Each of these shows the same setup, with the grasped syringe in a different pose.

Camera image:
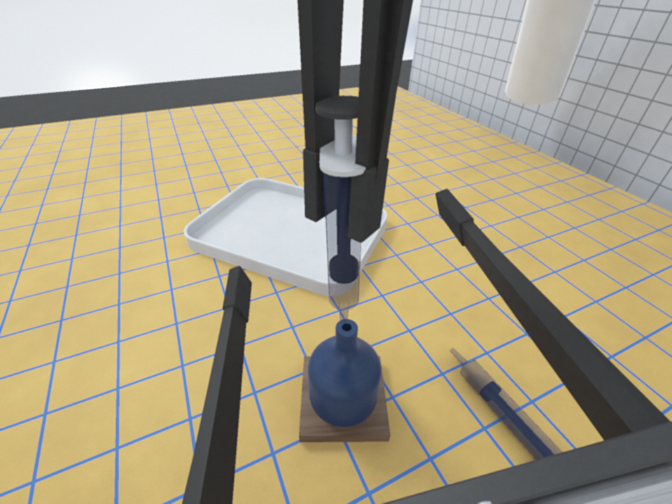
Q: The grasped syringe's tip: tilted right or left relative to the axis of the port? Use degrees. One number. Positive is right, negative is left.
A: +2
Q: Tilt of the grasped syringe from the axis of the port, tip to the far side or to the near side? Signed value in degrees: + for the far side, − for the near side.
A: +2
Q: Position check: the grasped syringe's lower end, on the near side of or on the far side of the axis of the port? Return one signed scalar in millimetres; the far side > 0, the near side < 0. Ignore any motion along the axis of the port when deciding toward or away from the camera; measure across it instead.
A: -2

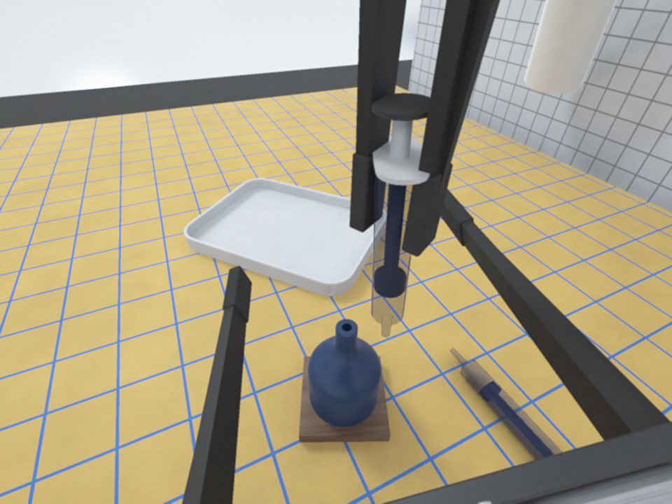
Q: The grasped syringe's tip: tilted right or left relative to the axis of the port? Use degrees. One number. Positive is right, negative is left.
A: +3
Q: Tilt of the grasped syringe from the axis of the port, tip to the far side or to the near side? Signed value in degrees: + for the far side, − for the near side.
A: +2
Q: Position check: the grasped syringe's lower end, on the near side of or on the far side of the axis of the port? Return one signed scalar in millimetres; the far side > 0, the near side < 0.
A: -11

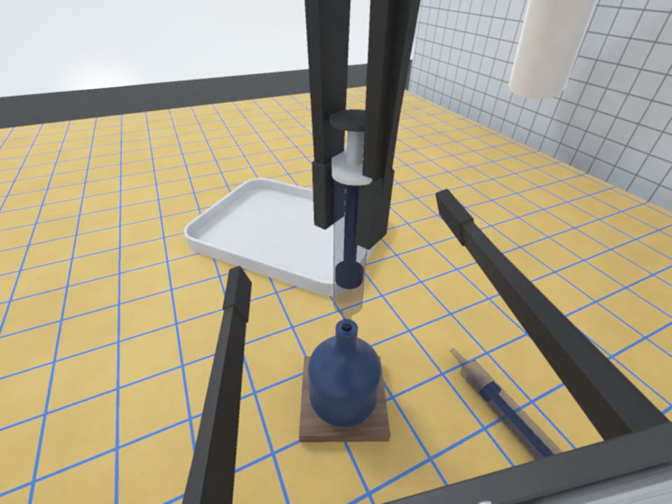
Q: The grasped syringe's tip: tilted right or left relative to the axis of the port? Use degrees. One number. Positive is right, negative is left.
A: 0
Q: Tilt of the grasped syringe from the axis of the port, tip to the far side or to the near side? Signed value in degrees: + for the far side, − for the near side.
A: 0
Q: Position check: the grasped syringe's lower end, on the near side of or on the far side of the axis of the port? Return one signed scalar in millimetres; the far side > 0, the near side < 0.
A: -1

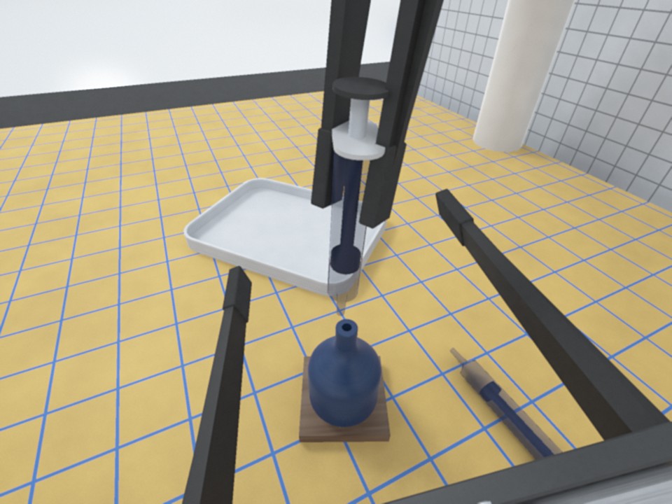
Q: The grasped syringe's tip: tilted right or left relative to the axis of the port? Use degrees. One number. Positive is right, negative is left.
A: -2
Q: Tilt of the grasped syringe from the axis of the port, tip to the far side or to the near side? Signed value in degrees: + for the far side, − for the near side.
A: +1
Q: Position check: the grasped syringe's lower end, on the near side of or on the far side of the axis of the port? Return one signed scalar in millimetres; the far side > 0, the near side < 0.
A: -2

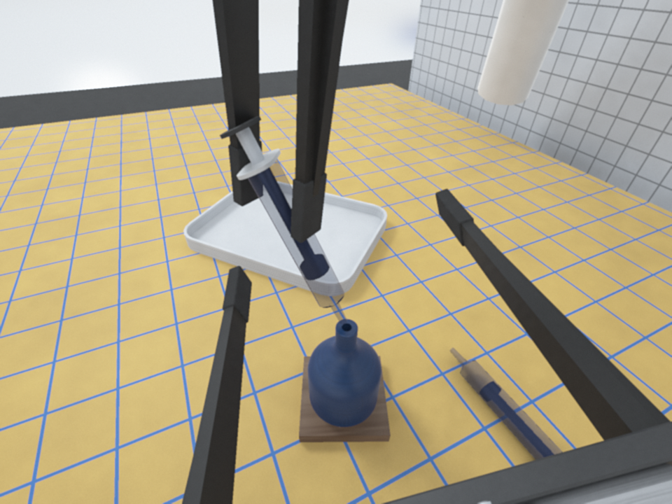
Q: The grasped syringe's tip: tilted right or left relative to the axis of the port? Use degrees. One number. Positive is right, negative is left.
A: +24
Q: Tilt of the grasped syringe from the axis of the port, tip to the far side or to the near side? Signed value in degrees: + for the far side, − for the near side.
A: -9
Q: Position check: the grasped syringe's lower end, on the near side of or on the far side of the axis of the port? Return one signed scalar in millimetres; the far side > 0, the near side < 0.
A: +1

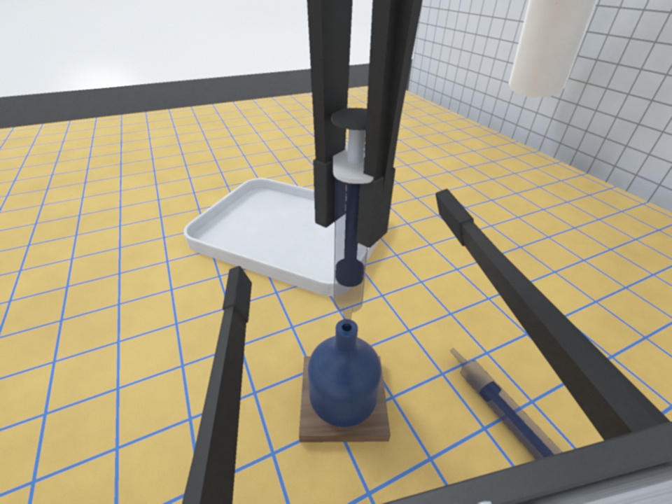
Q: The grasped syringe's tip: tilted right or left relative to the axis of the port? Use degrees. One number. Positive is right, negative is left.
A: 0
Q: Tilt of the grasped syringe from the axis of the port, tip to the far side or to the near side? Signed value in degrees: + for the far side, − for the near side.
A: 0
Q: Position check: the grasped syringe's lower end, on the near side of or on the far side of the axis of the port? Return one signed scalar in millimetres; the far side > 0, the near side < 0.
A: 0

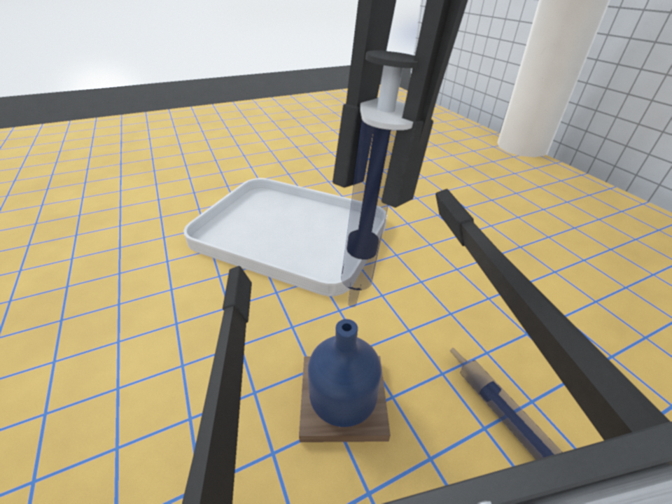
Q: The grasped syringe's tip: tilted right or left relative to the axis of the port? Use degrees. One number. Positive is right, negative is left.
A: -4
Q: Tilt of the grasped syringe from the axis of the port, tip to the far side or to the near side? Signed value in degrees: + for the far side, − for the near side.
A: -2
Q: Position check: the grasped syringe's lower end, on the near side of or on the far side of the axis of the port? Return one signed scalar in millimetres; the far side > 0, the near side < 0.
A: -3

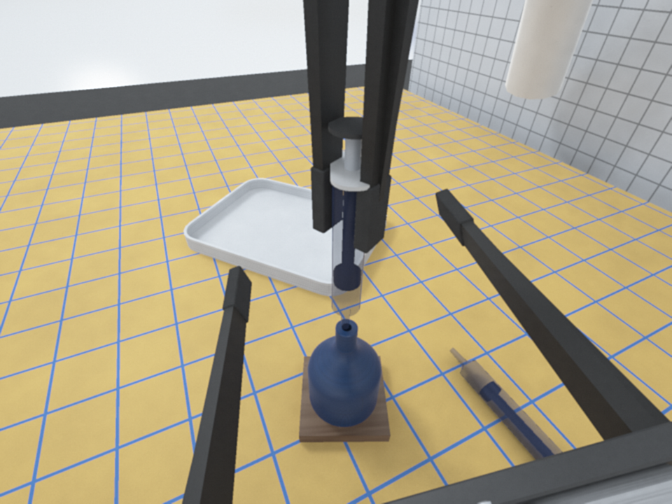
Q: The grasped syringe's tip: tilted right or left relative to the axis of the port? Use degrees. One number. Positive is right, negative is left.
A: 0
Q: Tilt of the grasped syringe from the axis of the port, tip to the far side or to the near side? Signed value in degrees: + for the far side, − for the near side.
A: 0
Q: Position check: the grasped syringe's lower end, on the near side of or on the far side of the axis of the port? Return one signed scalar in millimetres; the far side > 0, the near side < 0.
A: 0
